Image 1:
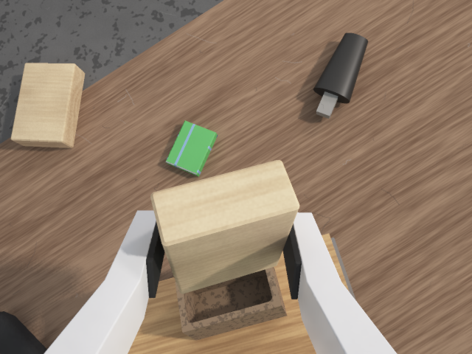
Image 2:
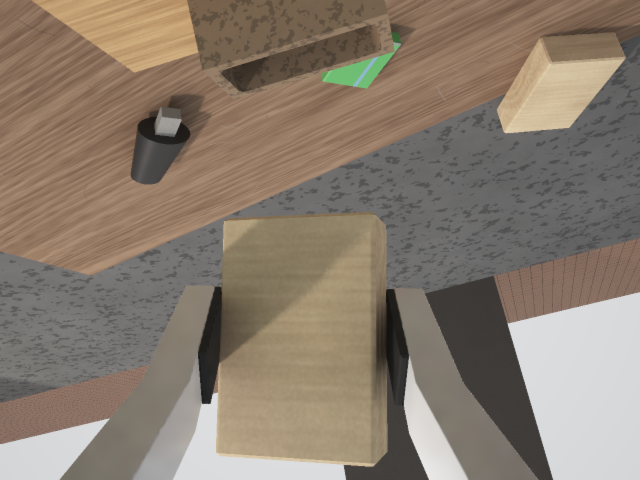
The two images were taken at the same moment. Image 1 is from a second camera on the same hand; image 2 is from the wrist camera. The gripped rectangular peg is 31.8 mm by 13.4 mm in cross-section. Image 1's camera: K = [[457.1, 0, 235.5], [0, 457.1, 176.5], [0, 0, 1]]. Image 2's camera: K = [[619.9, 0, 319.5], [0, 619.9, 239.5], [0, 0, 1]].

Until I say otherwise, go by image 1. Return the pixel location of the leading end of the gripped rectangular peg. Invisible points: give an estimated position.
(224, 260)

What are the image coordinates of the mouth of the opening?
(226, 293)

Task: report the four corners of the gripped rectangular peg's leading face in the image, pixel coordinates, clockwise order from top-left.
(172, 256), (263, 230), (275, 264), (181, 292)

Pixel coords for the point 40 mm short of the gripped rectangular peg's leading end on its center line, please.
(224, 211)

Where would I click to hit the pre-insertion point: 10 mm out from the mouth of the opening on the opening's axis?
(220, 286)

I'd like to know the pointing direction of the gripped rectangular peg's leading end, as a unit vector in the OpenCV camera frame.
[-0.03, 0.45, 0.89]

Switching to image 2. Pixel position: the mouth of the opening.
(303, 60)

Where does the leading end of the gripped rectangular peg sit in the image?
(305, 220)

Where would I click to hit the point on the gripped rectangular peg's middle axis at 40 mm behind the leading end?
(302, 418)

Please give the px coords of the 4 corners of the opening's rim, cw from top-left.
(218, 71), (376, 22), (382, 50), (240, 93)

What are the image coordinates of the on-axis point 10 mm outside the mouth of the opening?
(314, 105)

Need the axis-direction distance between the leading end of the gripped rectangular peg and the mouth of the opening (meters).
0.0333 m

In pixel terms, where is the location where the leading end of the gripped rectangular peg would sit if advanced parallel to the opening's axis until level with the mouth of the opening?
(271, 70)

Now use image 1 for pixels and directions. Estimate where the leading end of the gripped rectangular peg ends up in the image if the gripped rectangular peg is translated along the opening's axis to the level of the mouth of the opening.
(244, 287)

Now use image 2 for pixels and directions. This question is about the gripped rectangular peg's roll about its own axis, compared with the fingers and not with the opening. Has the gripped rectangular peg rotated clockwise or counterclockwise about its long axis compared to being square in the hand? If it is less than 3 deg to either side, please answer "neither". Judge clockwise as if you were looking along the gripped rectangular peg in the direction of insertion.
counterclockwise

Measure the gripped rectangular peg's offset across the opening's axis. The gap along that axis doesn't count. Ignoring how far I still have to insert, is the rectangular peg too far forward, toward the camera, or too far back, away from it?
It's too far back.

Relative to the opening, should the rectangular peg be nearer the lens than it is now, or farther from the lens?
Nearer

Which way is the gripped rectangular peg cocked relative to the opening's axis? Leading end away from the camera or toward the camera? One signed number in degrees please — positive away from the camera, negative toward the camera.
3

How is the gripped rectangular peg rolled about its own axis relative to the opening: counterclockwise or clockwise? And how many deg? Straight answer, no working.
counterclockwise, 5 deg

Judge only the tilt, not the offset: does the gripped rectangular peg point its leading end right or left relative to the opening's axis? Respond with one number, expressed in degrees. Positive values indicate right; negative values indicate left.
14

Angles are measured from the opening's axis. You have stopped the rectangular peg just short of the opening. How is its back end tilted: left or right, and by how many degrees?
Left, 14°

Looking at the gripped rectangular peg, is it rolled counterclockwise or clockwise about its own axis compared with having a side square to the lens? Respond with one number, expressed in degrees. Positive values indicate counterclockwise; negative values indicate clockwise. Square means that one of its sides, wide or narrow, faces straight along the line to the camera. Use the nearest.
17

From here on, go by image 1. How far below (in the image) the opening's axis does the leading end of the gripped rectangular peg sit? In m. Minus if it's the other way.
-0.0016

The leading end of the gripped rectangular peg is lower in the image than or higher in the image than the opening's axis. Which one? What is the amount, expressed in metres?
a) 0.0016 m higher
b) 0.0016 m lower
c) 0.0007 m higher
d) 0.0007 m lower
a
